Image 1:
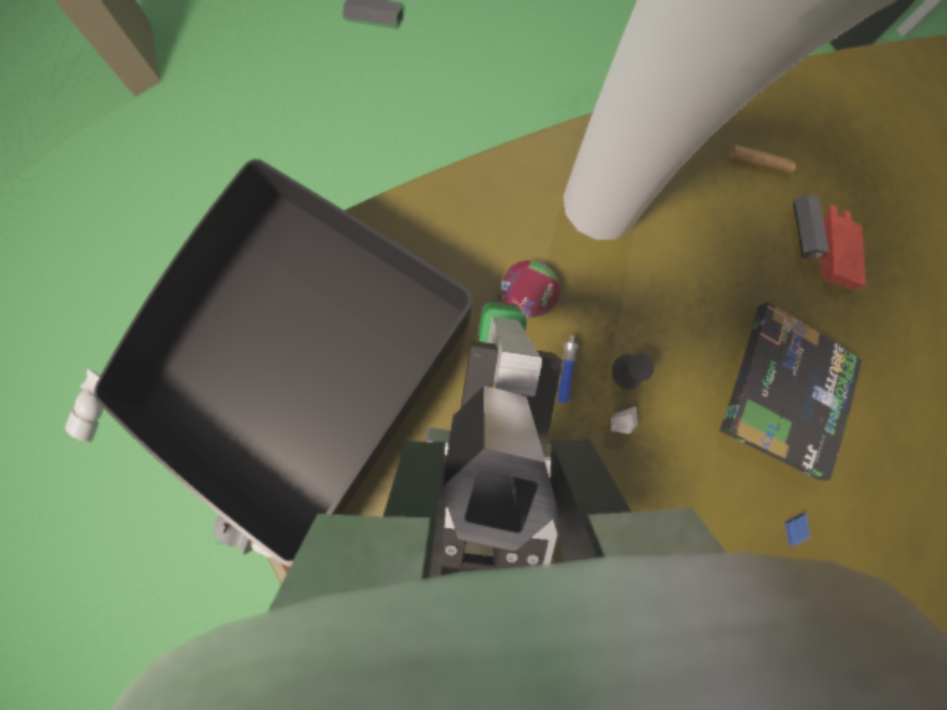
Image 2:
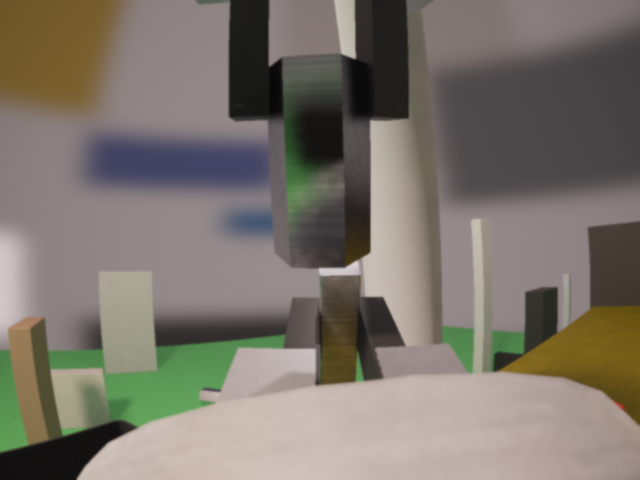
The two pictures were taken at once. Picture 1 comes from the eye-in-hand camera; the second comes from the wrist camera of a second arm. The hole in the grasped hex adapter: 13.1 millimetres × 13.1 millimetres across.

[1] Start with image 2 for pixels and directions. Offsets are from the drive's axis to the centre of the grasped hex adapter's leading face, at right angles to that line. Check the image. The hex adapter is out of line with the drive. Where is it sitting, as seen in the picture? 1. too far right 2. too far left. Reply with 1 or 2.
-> 2
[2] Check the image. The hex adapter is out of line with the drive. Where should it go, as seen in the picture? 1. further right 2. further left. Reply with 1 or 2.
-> 1
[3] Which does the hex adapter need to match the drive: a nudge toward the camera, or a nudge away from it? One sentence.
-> It needs a nudge away from the camera.
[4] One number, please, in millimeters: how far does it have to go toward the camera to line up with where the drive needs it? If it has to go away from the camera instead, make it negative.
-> -14.6 mm
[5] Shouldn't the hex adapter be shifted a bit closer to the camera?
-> No
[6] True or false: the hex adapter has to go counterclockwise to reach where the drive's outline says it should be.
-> True.
